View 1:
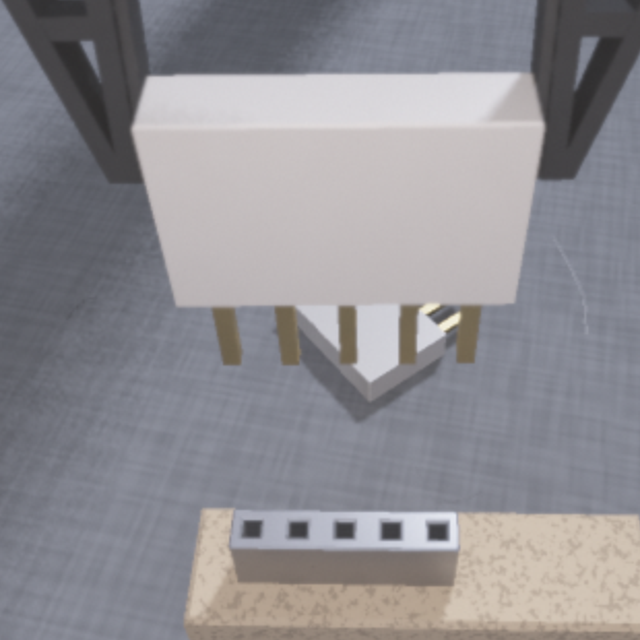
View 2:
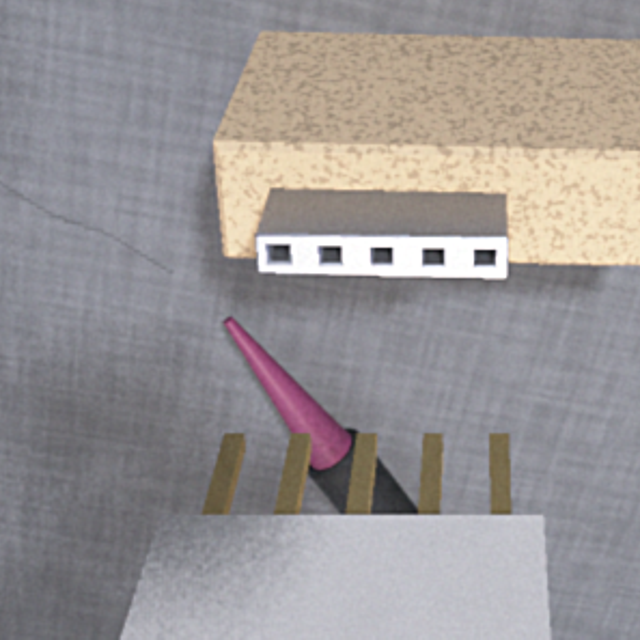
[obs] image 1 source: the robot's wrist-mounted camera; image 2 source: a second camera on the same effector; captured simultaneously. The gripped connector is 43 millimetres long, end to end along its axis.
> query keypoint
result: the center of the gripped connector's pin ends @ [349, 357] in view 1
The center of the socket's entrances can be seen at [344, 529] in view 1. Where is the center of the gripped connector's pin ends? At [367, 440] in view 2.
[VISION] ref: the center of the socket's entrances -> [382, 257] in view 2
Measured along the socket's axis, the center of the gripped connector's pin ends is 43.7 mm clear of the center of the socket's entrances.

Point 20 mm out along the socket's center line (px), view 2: [371, 337]
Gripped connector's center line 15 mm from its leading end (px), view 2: [355, 537]
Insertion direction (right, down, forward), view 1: [0.01, 0.67, 0.74]
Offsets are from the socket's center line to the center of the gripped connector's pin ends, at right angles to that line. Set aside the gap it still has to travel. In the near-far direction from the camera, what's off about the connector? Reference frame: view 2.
It's too near the camera.
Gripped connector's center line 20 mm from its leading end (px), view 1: [345, 256]
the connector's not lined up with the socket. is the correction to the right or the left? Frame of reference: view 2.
to the left
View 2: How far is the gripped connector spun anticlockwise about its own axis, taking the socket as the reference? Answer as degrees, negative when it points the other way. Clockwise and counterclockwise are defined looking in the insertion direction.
1
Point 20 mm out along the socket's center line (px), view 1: [341, 467]
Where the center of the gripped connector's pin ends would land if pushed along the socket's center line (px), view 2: [392, 240]
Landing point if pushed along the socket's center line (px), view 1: [354, 512]
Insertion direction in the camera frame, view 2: [0.00, -0.46, 0.89]
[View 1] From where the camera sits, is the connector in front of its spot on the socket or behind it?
behind
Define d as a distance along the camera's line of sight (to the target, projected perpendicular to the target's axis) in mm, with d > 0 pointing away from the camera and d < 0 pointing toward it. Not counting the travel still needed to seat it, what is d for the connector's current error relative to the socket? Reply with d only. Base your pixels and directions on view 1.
3.0
